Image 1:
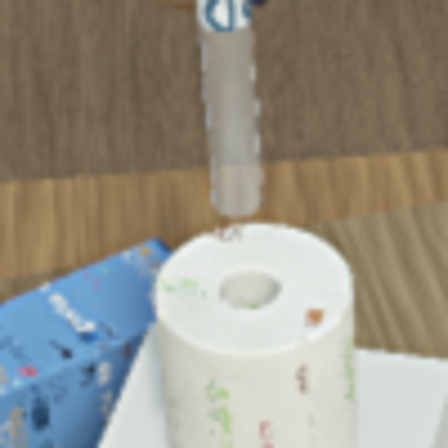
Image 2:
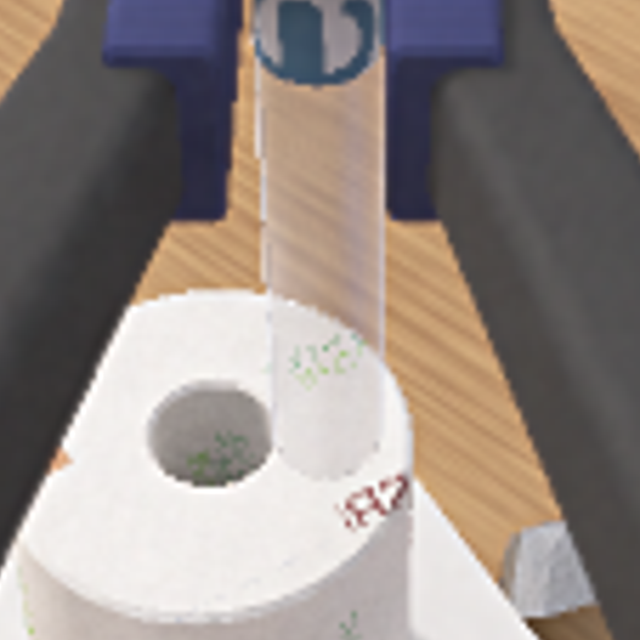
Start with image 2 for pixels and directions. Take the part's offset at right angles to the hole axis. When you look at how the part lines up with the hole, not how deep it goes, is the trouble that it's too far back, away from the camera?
No
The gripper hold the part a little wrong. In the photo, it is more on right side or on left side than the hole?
Right side
